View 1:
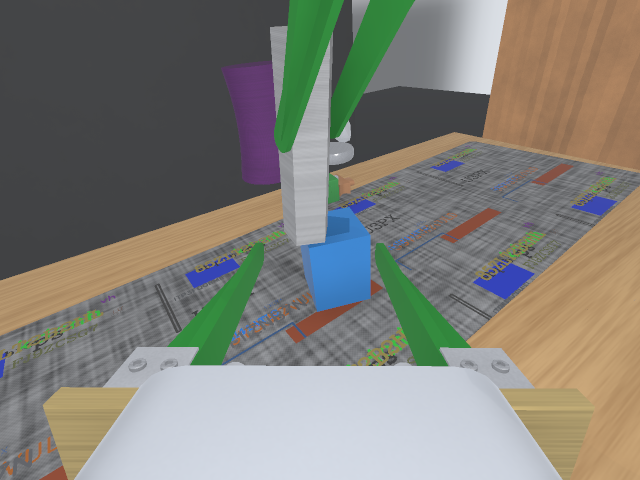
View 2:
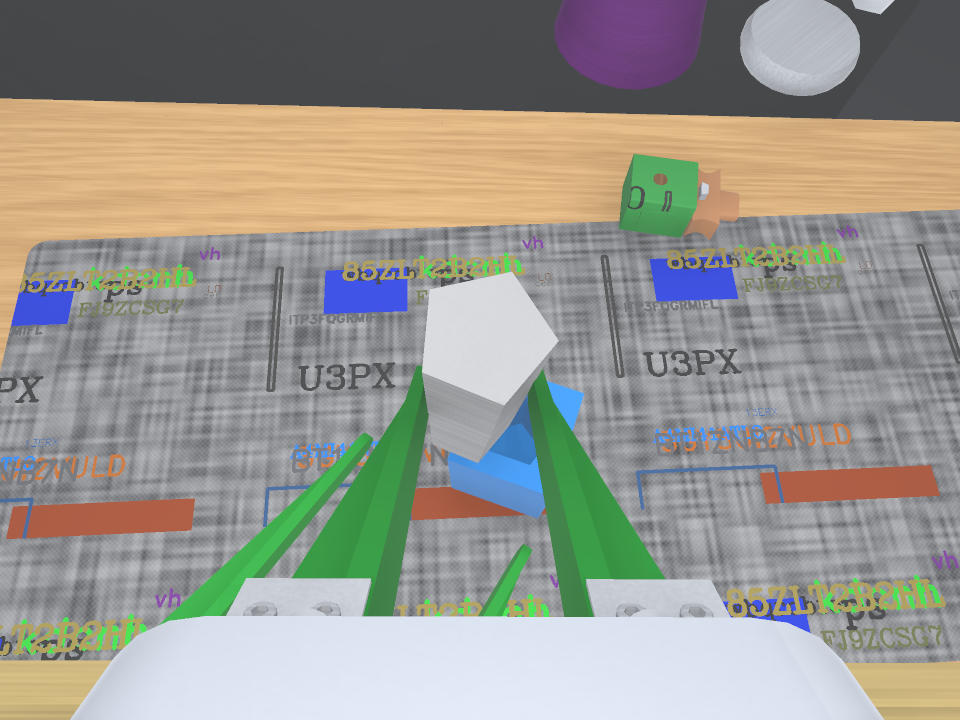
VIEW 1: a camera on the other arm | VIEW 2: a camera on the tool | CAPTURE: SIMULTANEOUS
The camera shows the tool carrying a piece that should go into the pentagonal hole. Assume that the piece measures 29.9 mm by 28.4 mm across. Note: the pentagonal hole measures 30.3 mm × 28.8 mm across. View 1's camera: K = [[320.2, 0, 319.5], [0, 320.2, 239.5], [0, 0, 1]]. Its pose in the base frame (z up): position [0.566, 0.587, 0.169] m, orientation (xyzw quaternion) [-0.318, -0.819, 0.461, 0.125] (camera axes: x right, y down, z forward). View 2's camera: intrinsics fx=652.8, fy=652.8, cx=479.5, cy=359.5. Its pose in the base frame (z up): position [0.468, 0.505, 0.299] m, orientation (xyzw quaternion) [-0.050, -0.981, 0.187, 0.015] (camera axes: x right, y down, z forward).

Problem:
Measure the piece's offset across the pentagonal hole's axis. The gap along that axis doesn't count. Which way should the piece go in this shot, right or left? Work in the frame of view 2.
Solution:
It should go right.
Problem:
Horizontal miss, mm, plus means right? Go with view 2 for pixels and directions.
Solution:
-18.9 mm
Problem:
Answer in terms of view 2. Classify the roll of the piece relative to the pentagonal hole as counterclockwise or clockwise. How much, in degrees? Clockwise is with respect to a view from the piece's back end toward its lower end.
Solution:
clockwise, 2 degrees
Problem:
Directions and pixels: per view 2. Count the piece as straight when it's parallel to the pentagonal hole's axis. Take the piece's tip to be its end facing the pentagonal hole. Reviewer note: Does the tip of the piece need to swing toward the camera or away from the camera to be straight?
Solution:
The tip needs to swing 6° toward the camera.
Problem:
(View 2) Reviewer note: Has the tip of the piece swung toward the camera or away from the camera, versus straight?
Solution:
The tip has swung 6° away from the camera.
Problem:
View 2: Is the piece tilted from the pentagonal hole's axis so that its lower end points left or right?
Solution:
left
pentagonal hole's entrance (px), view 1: [330, 225]
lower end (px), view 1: [307, 232]
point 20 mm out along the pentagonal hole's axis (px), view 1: [328, 199]
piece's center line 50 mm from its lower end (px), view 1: [306, 162]
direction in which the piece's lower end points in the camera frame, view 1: [-0.01, 0.79, 0.61]
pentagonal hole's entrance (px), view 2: [517, 425]
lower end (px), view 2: [468, 423]
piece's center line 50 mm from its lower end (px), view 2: [473, 396]
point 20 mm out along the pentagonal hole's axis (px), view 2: [520, 410]
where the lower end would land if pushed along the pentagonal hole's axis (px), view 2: [468, 424]
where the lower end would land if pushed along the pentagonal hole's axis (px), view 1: [307, 235]
